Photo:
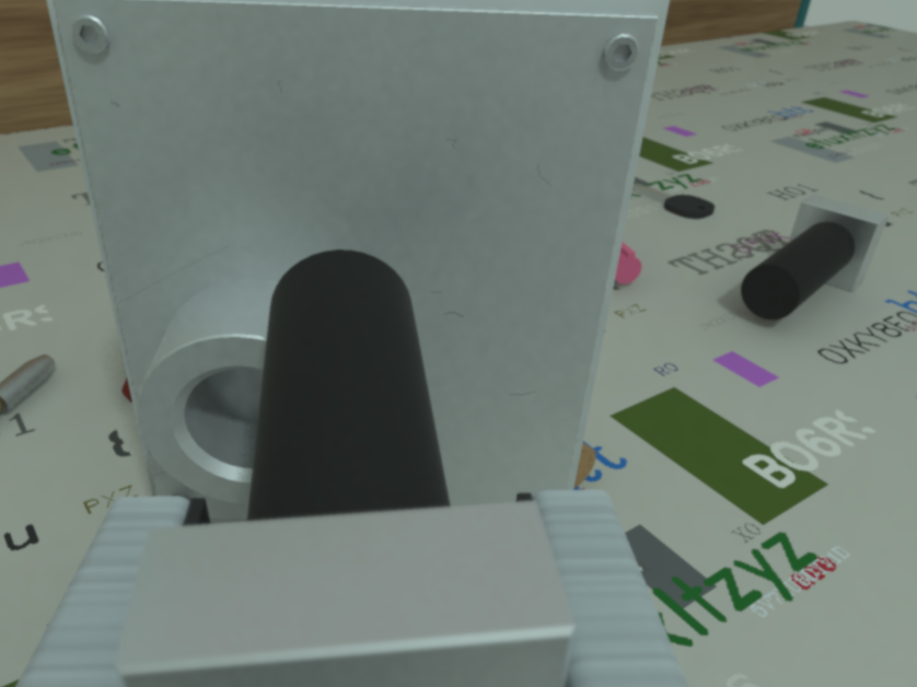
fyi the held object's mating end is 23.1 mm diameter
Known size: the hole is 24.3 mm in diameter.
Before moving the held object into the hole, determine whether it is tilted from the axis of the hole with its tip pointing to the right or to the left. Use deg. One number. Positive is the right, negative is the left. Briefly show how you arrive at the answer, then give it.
Tip at [341, 314]
50 mm back along its center line: [351, 540]
If it were straight, that would be at [314, 540]
The difference has a component of 35.7 px to the right
At about 9.02 px/mm, that's 35.7 / 9.02 = 4.0 mm
Its tail end leans asin(4.0 / 50) = 5° that way, so its tip points to the left
=> -5
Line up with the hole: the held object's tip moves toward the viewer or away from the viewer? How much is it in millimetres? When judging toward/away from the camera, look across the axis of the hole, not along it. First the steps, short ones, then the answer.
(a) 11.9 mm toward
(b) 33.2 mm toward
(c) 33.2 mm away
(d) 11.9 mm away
Tip at [341, 314], hole at [246, 427]
Gap along the axis ≈ 7.7 mm
Pushed straight in, it lands at [344, 291]
Its miss has a component of 151.8 px toward the viewer
Scale that way ≈ 4.57 px/mm
Offset = 151.8 / 4.57 = 33.2 mm
=> c
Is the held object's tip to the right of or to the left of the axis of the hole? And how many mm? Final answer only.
12.3 mm right
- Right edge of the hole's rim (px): [309, 439]
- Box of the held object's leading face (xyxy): [269, 249, 411, 372]
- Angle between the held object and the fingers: 5°
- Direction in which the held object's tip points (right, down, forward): [-0.10, -0.57, 0.81]
